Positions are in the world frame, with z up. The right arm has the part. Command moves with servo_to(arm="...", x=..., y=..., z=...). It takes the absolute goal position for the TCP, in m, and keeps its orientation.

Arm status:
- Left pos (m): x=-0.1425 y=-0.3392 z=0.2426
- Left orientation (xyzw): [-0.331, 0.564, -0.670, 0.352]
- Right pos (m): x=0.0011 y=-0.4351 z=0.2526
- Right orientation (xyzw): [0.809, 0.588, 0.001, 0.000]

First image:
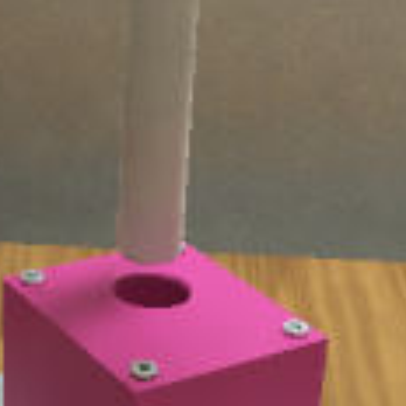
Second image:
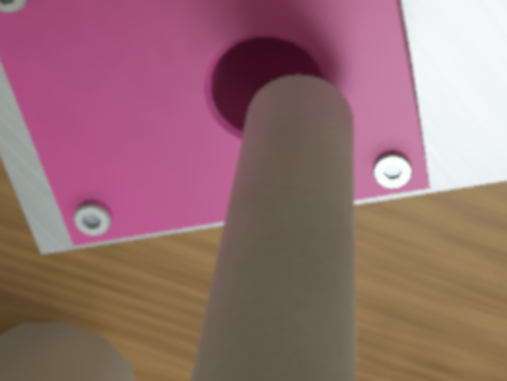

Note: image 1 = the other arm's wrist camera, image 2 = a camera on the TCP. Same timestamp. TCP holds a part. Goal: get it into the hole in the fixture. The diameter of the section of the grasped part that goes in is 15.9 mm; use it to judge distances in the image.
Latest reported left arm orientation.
[-0.331, 0.564, -0.670, 0.352]
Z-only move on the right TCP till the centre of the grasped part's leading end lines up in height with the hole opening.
servo_to(arm="right", x=0.0011, y=-0.4351, z=0.2454)
